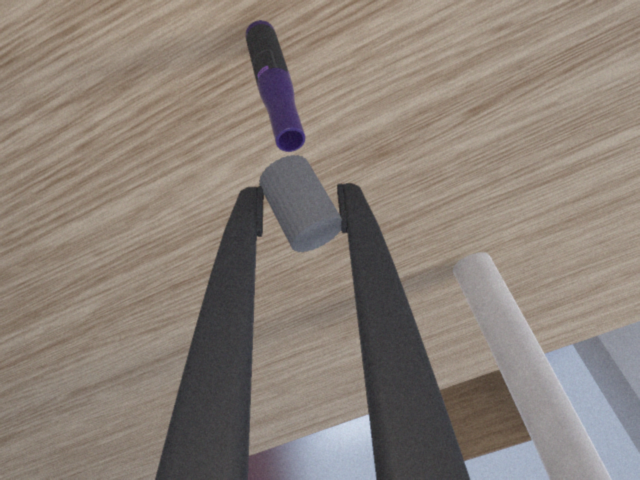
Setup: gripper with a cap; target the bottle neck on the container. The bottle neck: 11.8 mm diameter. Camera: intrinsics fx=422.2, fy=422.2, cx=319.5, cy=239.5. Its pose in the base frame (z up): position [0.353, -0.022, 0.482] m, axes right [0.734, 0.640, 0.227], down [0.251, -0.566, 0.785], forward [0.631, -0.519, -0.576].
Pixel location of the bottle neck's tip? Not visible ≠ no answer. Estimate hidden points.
[290, 140]

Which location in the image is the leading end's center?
[284, 174]

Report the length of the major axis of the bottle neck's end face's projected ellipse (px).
31 px

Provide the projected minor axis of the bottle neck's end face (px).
24 px

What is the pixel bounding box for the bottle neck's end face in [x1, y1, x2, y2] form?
[275, 128, 305, 152]

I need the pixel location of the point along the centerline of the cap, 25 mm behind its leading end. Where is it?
[315, 231]

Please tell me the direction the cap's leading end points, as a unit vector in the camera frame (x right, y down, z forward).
[-0.44, -0.80, 0.40]

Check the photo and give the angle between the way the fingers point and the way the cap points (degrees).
25.0 deg

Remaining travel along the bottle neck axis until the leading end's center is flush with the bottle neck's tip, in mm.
20.2 mm

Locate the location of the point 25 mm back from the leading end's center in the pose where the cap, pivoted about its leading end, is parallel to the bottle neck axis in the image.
[298, 229]

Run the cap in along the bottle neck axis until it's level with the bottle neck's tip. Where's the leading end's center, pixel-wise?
[274, 137]

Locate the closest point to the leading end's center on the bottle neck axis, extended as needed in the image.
[301, 177]

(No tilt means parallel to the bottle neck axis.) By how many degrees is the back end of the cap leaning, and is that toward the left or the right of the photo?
12.0°, toward the right.

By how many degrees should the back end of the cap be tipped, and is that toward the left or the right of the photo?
12.0°, toward the left.

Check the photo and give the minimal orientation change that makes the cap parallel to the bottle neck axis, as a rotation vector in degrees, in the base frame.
[2, -16, 0]

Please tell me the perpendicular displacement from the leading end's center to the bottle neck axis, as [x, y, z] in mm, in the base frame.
[6.4, 1.8, 0.0]

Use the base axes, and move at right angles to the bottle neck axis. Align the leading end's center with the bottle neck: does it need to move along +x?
yes

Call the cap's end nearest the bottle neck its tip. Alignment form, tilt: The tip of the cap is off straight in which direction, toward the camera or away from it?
The tip is off straight by 10.7° toward the camera.

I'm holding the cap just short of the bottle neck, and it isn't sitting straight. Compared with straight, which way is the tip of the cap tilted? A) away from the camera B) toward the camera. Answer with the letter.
B

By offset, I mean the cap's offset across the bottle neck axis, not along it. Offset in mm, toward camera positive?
3.7 mm

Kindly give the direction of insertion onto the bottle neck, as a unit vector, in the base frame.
[0.00, 0.00, -1.00]
